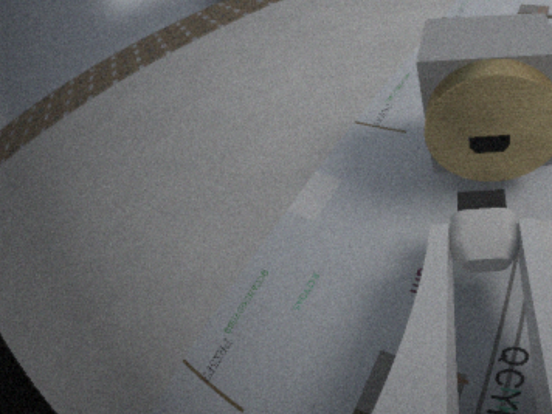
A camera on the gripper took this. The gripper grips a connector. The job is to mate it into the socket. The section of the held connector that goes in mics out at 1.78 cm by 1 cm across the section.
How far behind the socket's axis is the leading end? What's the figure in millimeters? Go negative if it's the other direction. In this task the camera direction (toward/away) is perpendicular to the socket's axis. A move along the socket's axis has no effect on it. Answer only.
+2.8
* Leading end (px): (481, 197)
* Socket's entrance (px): (489, 144)
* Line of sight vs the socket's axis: 43°
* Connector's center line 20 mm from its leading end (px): (484, 241)
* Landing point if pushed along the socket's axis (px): (477, 150)
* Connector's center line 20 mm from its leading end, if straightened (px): (484, 241)
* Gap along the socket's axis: 27.3 mm
